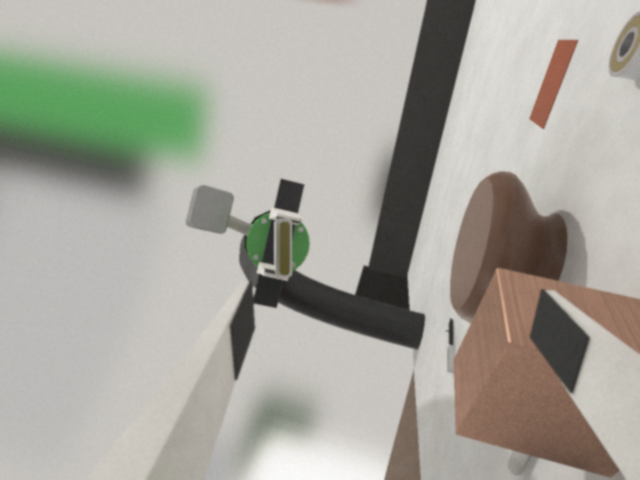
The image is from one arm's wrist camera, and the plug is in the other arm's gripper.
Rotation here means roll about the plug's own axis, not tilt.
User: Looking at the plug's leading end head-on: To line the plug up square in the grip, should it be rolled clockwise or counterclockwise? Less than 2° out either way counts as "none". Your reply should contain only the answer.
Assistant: Clockwise
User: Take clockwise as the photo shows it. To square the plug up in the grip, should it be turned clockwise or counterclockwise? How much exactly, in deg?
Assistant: Clockwise, 13°
